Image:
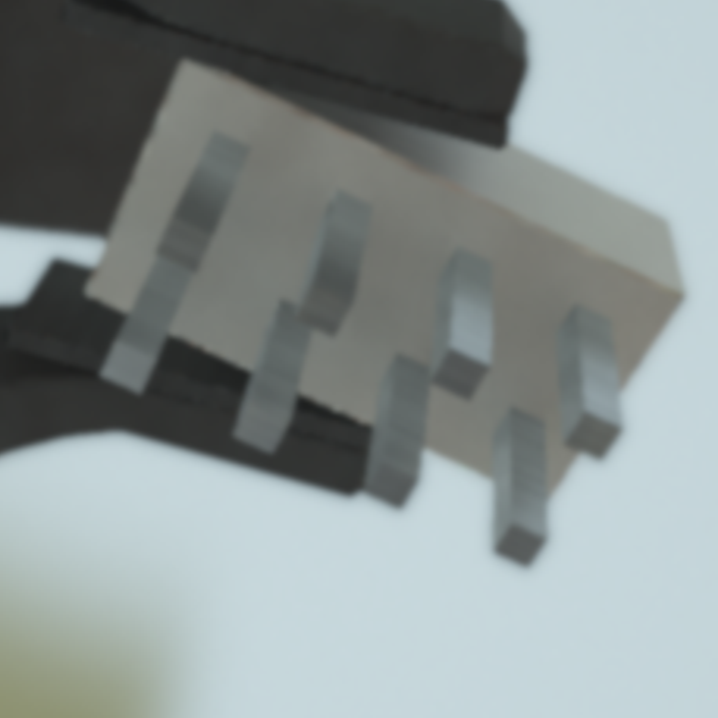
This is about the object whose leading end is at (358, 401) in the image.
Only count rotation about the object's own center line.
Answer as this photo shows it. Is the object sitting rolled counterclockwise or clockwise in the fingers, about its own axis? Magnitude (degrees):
Clockwise, 10.0 degrees

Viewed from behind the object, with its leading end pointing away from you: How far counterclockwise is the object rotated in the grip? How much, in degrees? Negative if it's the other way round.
10.0

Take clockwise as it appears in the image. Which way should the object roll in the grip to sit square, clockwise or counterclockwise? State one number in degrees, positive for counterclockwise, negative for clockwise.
10.0
